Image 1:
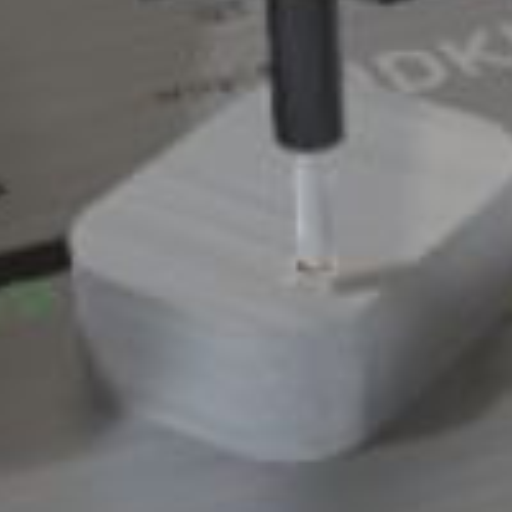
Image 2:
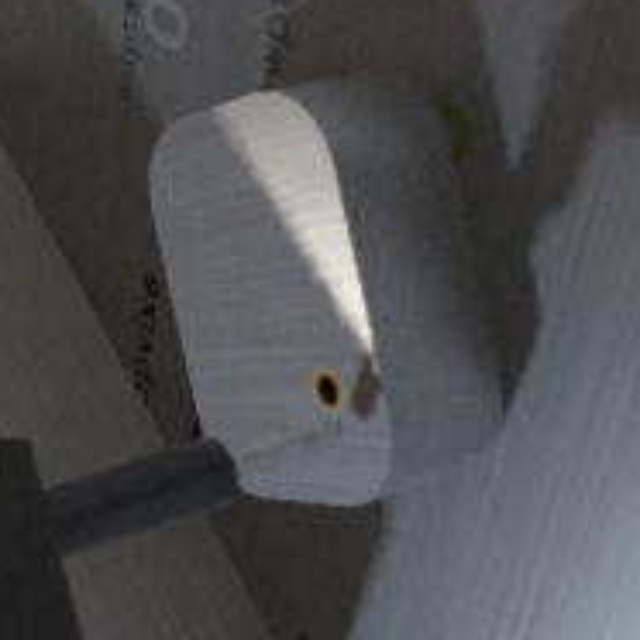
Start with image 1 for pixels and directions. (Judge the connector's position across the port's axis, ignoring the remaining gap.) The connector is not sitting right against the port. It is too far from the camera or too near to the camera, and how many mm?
Too near to the camera, by 6.0 mm.

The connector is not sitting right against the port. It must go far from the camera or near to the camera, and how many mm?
Far from the camera, by 6.0 mm.
